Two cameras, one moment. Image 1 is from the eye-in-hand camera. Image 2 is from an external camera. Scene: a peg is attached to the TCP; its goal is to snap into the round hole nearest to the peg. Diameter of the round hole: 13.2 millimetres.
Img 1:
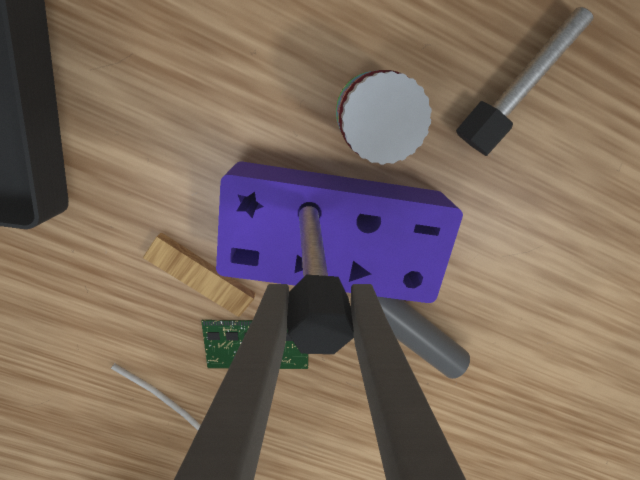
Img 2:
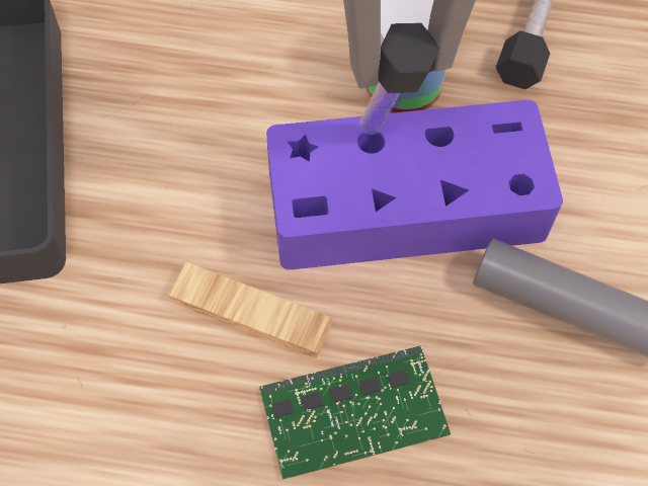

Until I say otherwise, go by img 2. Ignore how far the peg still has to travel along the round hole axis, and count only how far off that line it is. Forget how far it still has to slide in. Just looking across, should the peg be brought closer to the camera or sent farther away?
closer
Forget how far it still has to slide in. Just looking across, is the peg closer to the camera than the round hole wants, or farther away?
farther away
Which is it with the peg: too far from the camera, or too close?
Too far from the camera, 2.7 mm.
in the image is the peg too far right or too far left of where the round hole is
too far left
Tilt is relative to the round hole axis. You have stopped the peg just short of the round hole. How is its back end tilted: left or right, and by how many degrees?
Right, 9°
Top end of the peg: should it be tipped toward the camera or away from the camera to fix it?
away
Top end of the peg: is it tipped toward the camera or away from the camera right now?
toward
